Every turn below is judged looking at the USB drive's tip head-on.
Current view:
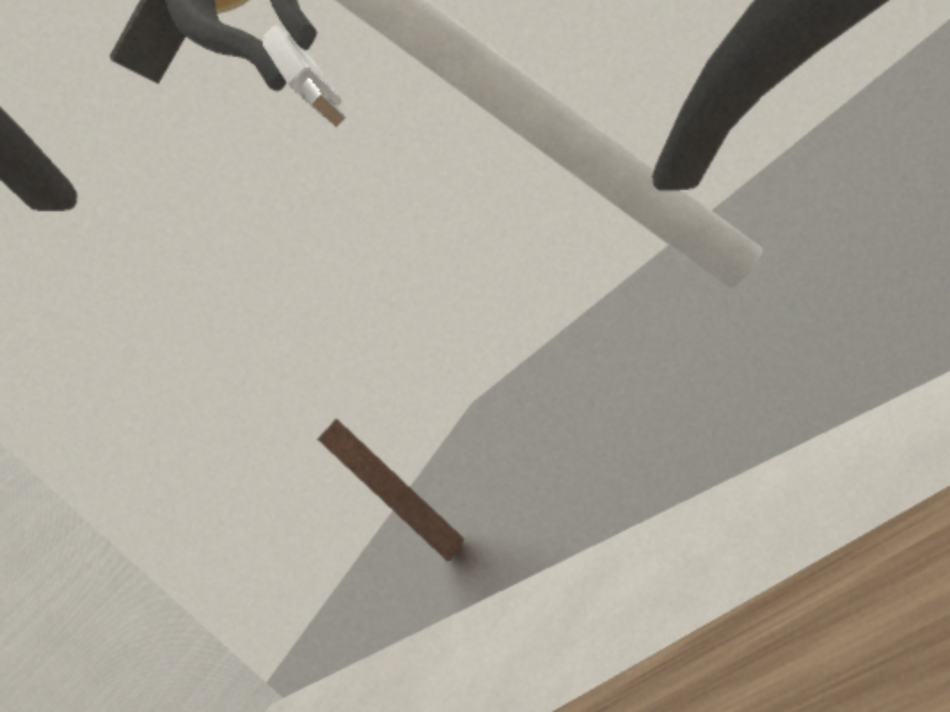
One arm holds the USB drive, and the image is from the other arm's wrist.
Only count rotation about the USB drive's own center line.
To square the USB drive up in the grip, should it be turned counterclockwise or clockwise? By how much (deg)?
Counterclockwise, 12°
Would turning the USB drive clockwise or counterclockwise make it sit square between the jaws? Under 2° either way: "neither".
Counterclockwise
